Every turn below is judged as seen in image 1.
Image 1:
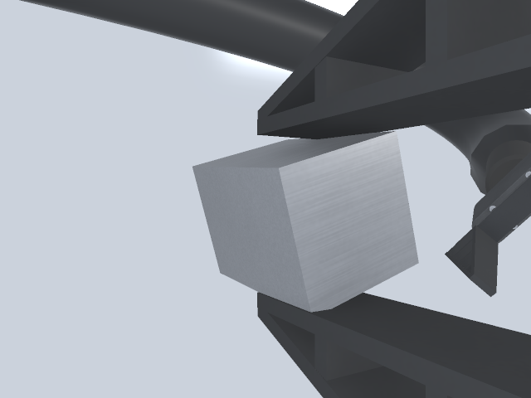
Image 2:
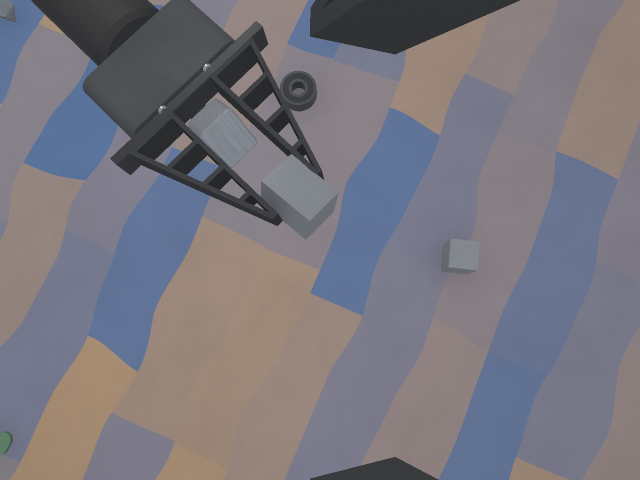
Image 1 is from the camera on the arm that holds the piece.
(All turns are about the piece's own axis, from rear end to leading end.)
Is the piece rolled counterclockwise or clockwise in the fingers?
Counterclockwise
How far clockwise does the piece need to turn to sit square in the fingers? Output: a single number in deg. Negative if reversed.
+17
